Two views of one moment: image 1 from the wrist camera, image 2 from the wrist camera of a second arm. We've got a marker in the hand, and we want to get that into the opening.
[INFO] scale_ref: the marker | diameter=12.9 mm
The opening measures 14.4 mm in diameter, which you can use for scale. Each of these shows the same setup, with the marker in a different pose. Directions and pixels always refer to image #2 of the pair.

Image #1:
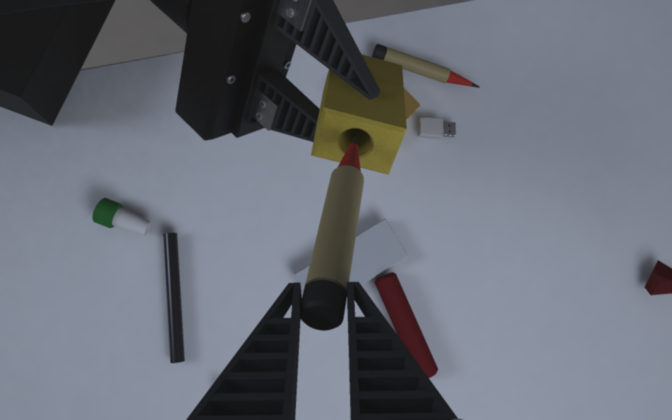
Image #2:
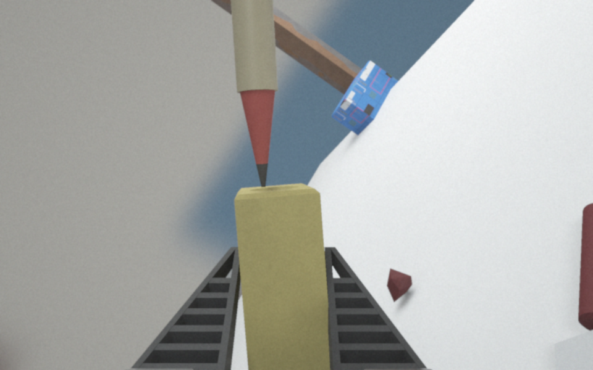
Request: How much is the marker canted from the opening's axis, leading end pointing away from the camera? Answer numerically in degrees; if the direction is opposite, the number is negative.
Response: +3
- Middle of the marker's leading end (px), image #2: [263, 187]
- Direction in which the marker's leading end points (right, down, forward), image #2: [0.05, 0.99, 0.11]

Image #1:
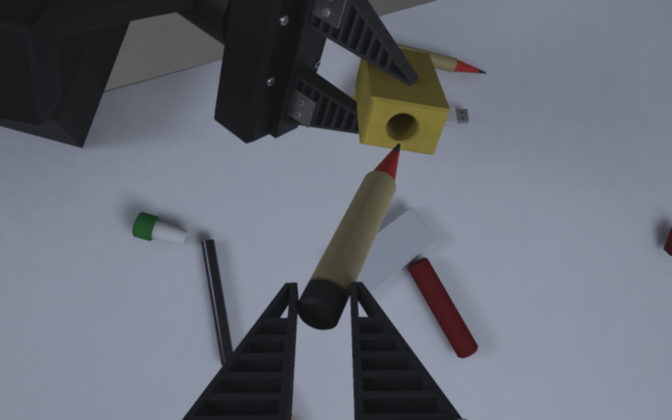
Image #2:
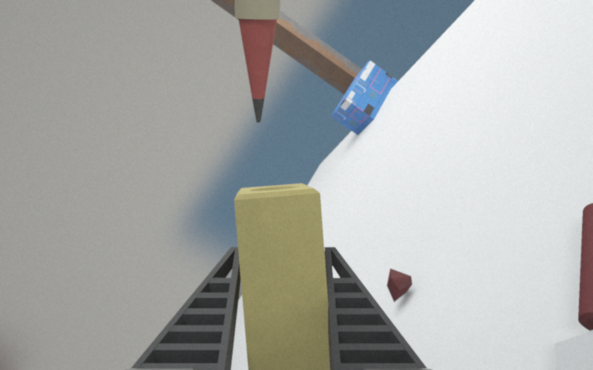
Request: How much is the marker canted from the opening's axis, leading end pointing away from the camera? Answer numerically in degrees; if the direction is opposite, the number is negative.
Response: +19
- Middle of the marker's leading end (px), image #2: [258, 122]
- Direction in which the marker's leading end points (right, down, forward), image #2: [-0.02, 0.93, 0.38]

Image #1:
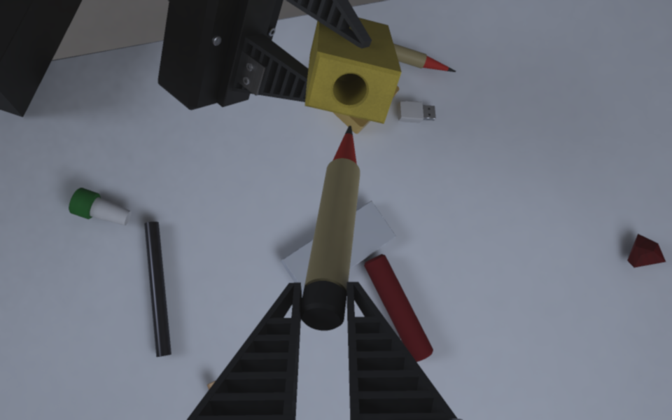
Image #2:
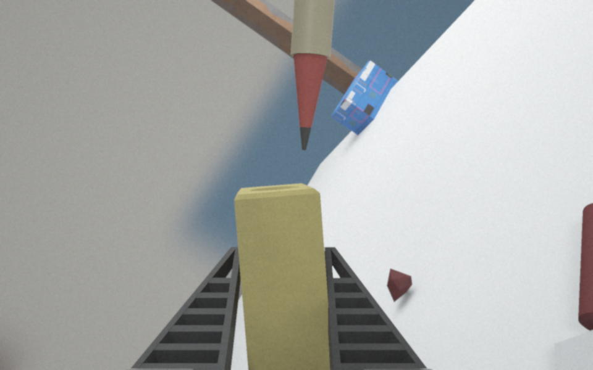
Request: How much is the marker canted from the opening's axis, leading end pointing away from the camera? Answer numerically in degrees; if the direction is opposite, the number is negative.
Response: +4
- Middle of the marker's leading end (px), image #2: [303, 150]
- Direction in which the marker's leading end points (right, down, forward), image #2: [-0.07, 0.99, 0.12]
